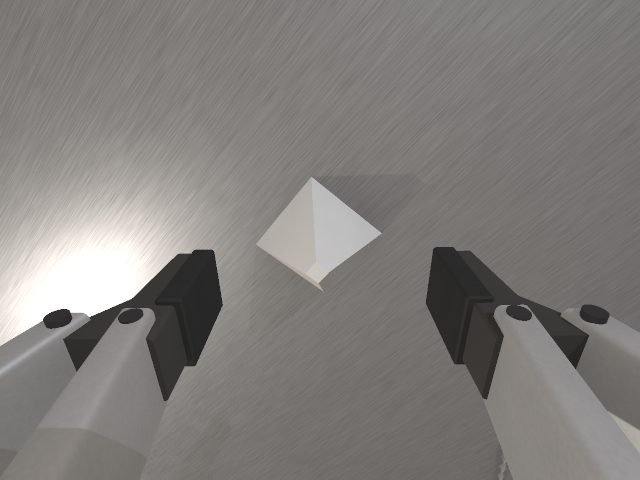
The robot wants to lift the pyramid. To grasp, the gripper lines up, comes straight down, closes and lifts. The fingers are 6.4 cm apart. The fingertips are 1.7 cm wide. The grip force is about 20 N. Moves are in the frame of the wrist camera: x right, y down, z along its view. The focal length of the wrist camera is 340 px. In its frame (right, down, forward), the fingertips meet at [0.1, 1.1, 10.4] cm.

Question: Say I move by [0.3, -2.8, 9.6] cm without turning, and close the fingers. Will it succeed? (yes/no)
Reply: no

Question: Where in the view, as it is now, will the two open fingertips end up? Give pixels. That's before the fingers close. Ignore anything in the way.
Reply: [273, 212] and [382, 210]
